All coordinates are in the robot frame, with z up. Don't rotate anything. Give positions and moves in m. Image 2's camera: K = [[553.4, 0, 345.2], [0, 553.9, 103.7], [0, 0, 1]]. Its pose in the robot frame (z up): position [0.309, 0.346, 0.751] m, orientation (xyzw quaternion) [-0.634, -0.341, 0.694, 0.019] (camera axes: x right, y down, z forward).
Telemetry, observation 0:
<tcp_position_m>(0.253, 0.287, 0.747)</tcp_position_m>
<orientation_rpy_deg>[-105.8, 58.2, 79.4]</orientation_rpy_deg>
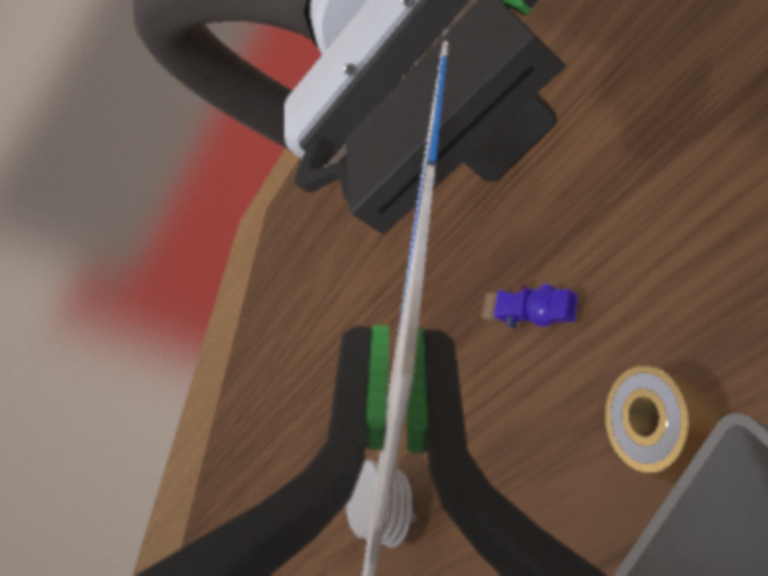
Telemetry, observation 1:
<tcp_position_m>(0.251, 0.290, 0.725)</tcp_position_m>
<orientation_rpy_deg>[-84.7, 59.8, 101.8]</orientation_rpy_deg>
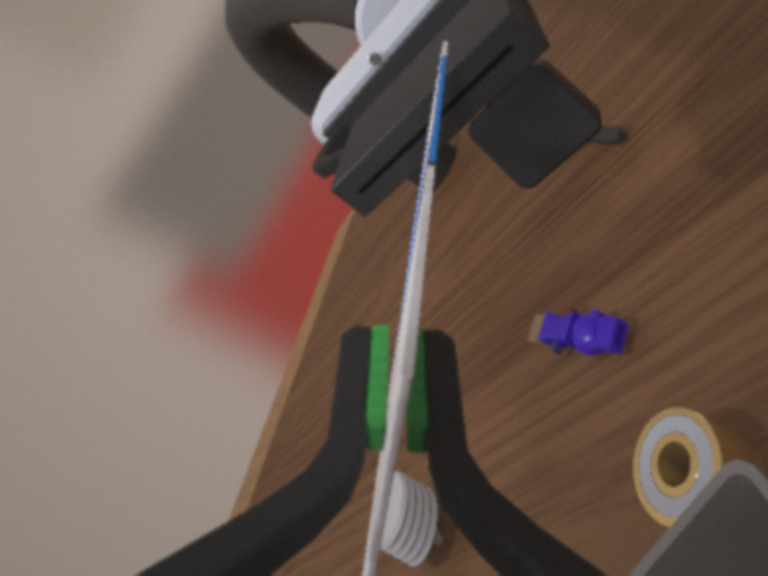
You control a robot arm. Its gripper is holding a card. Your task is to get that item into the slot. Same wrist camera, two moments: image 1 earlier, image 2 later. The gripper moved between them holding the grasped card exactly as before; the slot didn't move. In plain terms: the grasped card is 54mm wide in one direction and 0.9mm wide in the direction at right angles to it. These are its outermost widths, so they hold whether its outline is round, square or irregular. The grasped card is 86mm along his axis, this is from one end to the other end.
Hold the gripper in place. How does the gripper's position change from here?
(0.000, 0.000, 0.000)

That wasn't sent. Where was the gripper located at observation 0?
(0.253, 0.287, 0.747)

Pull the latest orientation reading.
[-84.7, 59.8, 101.8]
